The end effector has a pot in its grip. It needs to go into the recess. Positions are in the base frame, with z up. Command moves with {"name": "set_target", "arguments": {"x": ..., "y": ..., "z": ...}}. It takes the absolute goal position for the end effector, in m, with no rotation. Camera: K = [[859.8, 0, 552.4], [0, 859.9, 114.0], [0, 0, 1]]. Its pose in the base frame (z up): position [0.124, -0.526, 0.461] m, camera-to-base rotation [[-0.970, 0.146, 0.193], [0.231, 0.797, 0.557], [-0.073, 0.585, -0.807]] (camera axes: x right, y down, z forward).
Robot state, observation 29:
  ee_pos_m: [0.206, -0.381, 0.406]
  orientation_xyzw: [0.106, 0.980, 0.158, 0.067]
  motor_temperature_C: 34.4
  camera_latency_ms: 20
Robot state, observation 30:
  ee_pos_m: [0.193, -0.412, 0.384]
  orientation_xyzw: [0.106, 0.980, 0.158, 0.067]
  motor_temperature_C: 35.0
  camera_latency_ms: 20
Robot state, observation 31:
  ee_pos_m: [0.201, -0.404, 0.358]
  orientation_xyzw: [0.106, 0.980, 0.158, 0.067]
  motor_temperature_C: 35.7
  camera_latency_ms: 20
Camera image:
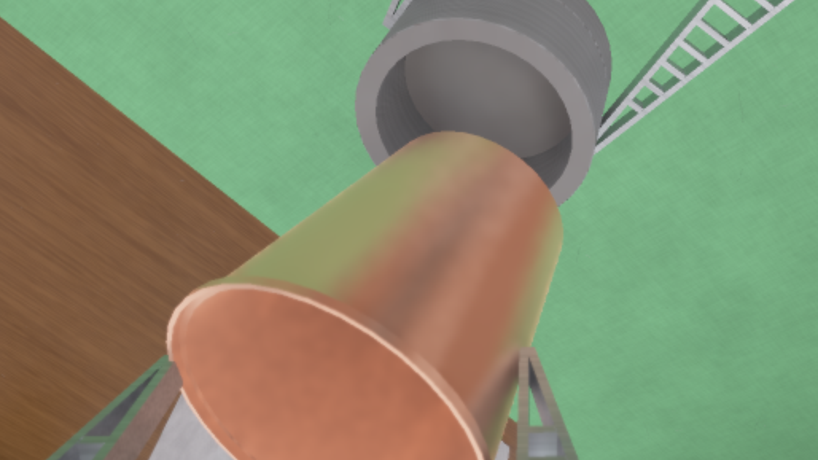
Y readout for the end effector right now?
-0.404

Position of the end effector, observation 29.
[0.206, -0.381, 0.406]
